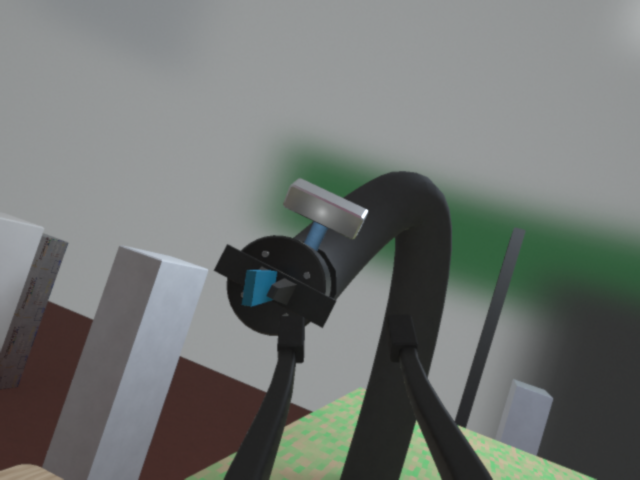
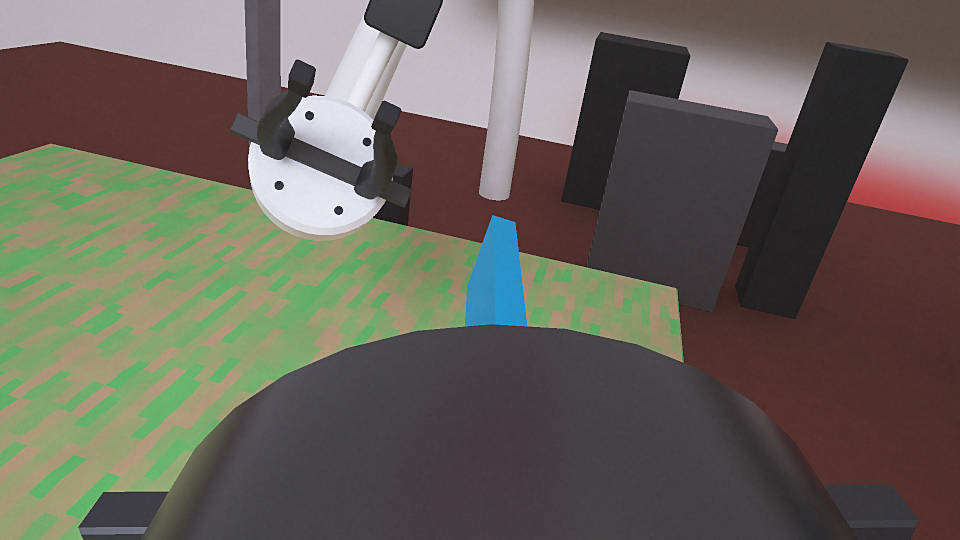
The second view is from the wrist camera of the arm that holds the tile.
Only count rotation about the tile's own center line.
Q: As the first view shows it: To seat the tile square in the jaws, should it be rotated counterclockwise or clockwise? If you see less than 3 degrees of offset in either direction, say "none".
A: Clockwise

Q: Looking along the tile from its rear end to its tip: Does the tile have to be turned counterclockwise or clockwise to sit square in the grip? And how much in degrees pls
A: Counterclockwise, 19 degrees

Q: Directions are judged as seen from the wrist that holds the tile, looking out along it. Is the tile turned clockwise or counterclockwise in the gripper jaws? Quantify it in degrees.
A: Clockwise, 19 degrees

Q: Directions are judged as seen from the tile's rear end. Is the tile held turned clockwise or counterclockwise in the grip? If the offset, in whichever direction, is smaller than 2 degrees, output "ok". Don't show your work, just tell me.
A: Clockwise
